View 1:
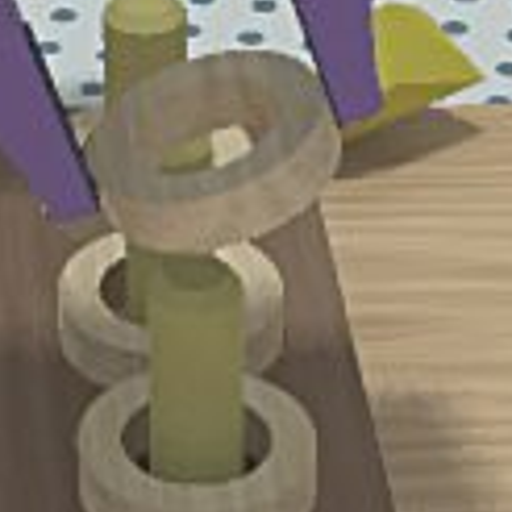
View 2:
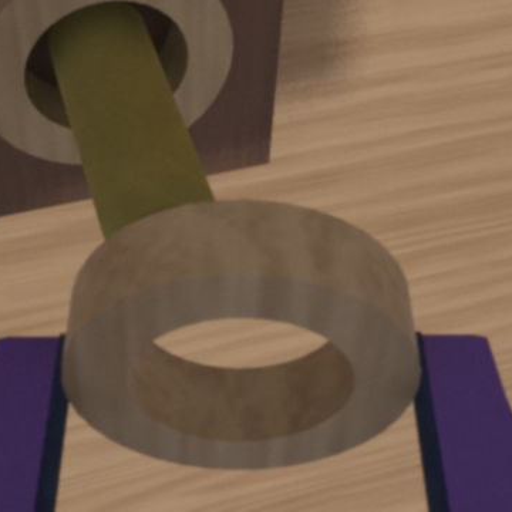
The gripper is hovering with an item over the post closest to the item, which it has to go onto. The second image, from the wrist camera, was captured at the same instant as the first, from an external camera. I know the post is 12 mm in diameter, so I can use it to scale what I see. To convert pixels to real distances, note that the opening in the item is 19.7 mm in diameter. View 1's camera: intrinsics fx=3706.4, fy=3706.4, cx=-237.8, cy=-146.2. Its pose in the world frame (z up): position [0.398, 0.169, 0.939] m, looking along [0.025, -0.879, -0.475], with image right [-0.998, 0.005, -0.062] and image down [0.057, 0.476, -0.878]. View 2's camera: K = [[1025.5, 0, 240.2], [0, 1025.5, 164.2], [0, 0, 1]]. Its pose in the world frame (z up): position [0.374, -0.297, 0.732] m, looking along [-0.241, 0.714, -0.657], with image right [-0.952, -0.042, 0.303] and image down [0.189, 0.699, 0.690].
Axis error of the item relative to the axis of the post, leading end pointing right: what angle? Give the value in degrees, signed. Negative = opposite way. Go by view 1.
17

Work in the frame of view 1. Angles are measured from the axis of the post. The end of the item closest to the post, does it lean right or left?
It leans right.

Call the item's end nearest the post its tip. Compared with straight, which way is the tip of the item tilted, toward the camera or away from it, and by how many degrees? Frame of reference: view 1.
Away from the camera, 2°

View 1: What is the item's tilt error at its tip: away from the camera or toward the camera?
The tip is off by 2° away from the camera.

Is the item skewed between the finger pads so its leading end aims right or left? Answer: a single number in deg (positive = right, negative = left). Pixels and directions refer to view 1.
0

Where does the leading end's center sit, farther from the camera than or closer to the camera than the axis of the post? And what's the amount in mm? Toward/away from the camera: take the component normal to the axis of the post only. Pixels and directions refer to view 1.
farther, 2.9 mm

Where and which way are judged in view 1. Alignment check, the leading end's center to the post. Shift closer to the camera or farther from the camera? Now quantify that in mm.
closer, 2.9 mm
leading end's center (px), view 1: [223, 174]
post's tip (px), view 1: [195, 273]
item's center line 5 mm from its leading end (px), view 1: [211, 143]
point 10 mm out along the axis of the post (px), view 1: [194, 207]
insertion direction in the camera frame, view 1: [0.06, 0.88, 0.48]
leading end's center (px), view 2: [240, 309]
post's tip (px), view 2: [164, 232]
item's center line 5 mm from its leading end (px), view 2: [240, 355]
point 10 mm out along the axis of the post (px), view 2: [191, 309]
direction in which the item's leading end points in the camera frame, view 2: [0.00, -0.72, 0.69]
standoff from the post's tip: 13.0 mm
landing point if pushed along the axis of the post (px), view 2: [201, 207]
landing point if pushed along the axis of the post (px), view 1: [223, 260]
